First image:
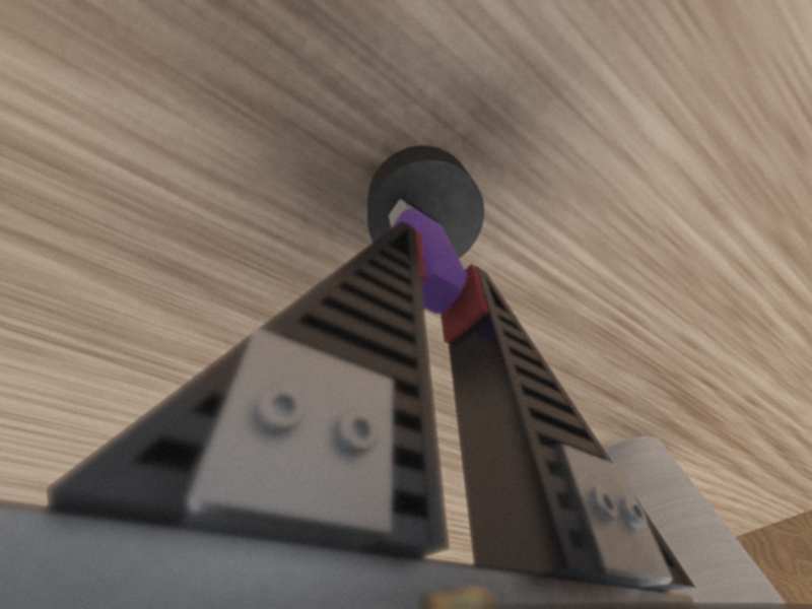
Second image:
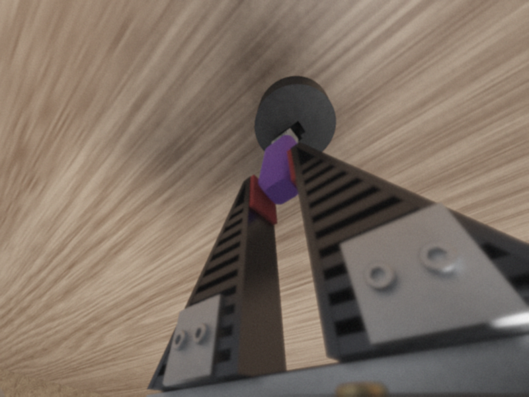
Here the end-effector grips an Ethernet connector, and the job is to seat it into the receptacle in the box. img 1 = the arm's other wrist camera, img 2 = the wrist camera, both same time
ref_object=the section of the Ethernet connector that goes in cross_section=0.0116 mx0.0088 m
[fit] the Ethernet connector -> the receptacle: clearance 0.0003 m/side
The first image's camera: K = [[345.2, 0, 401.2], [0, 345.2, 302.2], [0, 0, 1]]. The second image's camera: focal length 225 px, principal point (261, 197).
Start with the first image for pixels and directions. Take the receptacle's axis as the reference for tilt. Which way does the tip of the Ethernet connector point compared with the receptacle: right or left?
Left
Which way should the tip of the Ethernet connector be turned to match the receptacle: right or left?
Right
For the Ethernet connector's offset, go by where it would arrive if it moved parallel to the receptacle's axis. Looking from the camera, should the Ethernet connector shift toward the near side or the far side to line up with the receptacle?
Far side
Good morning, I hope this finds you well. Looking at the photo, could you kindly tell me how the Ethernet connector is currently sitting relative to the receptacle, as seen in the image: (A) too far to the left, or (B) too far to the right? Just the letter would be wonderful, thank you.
A
